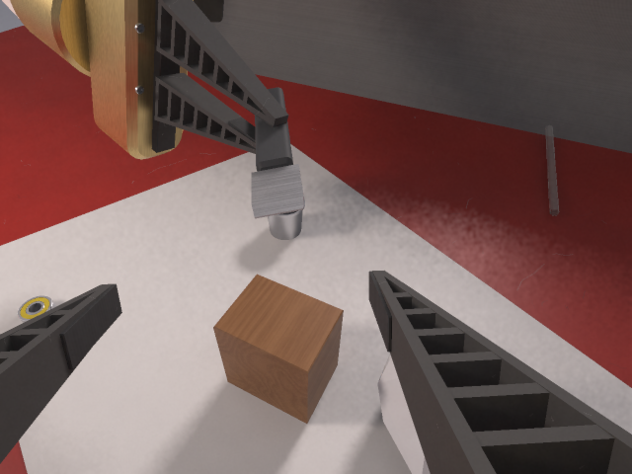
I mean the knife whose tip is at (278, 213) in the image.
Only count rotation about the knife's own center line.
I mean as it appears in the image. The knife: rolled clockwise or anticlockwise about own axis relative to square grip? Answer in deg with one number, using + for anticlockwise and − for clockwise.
24.3

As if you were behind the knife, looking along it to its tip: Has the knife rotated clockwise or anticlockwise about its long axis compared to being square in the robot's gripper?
clockwise

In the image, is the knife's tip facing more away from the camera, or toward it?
toward

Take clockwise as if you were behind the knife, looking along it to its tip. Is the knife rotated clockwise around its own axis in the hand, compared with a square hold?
yes
